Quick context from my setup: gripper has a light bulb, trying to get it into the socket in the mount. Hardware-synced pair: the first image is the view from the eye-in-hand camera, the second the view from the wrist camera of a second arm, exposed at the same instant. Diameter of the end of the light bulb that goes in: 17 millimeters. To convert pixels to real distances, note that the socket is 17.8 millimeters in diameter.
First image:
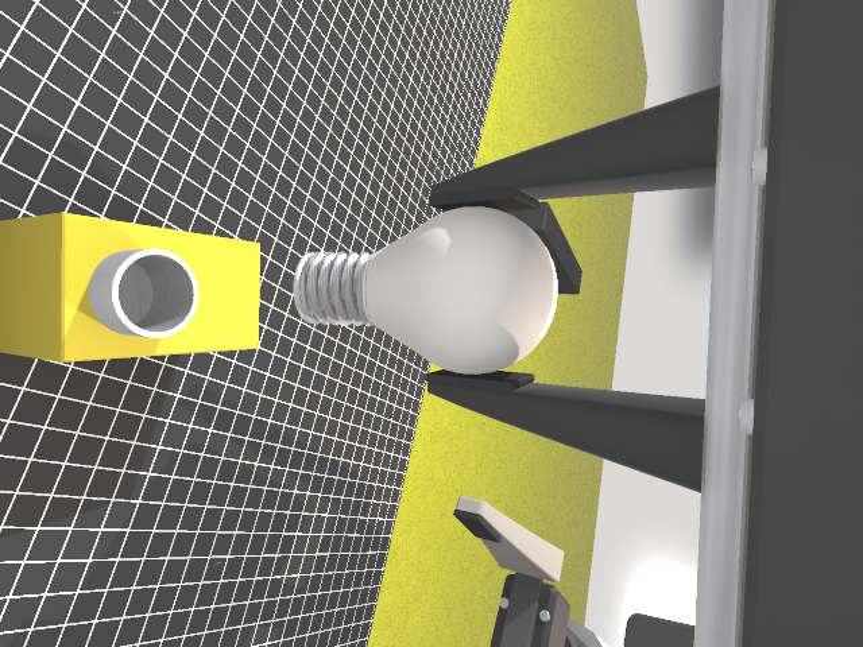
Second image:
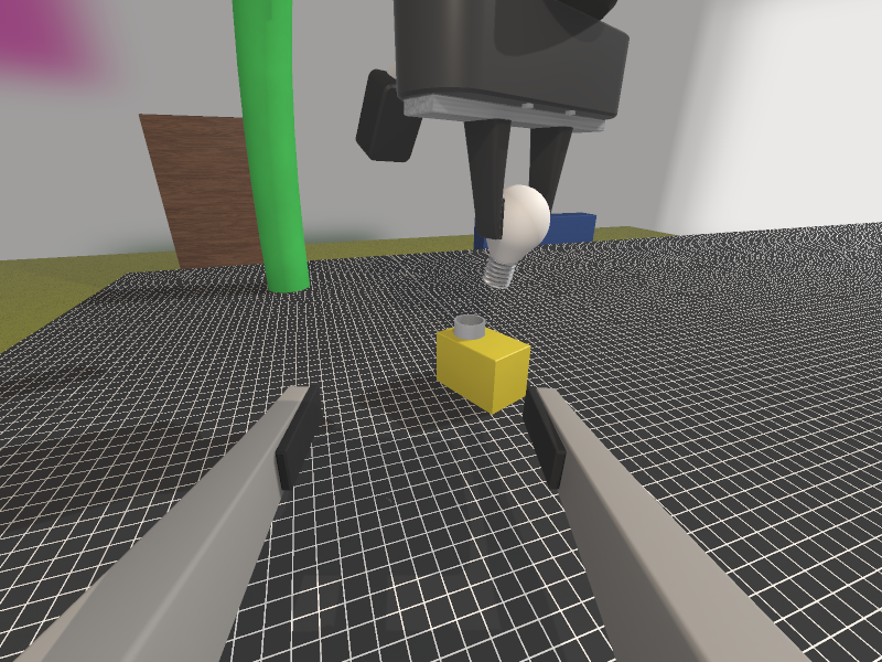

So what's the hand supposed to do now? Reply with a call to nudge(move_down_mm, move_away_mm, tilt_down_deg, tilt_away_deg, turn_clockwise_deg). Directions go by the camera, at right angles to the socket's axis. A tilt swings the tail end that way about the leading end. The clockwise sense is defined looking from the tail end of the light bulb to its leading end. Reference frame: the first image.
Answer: nudge(1.8, -18.2, 0, -17, 0)
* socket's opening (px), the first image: [158, 293]
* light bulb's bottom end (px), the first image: [309, 288]
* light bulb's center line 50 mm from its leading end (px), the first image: [529, 292]
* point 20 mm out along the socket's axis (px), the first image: [214, 294]
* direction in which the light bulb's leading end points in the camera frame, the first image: [-0.97, -0.03, 0.23]
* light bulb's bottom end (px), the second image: [495, 281]
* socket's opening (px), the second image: [469, 320]
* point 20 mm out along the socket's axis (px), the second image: [470, 290]
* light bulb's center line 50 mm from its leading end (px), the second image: [523, 198]
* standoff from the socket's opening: 2.94 cm
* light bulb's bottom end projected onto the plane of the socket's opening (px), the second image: [492, 327]
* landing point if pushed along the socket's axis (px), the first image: [226, 287]

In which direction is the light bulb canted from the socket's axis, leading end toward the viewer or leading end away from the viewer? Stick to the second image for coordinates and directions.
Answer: away

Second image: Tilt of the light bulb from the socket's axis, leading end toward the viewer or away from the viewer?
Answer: away

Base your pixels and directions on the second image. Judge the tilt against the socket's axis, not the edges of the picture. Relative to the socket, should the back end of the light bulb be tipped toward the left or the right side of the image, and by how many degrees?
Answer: Toward the left side, 13 degrees

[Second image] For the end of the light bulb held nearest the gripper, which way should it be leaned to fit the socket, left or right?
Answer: left
